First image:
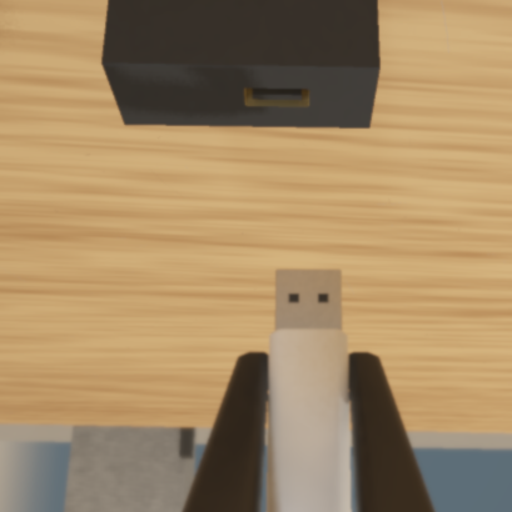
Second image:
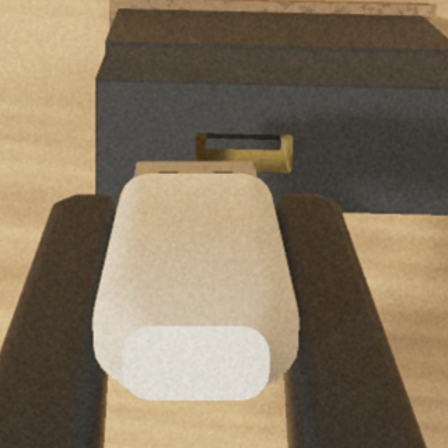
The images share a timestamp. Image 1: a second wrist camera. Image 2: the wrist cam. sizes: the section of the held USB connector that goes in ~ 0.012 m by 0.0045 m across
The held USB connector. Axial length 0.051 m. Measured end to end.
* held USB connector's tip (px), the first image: [308, 273]
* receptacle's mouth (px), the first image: [276, 97]
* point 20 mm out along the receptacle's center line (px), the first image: [275, 188]
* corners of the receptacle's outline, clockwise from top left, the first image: [243, 87], [309, 89], [309, 106], [245, 105]
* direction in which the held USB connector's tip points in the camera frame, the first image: [0.00, -0.97, 0.25]
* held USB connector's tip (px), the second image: [196, 182]
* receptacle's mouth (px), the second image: [243, 152]
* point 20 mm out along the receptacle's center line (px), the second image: [249, 195]
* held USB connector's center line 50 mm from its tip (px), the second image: [196, 359]
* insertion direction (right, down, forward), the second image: [0.00, -0.31, 0.95]
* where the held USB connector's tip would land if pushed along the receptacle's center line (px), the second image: [196, 110]
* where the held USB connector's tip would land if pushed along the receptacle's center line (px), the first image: [308, 116]

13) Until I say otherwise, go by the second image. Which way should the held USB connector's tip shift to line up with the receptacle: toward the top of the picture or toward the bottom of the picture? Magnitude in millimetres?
down, 5.5 mm

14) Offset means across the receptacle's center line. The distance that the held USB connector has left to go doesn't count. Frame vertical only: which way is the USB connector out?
Toward the top

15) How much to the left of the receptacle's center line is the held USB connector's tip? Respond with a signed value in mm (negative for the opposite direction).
6.0

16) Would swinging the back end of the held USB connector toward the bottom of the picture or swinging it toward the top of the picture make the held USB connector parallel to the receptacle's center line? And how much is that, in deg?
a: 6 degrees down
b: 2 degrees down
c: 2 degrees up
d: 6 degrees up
b

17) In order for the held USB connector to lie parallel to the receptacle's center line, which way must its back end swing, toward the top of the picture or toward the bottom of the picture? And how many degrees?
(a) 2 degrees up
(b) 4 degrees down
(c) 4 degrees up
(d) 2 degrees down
d
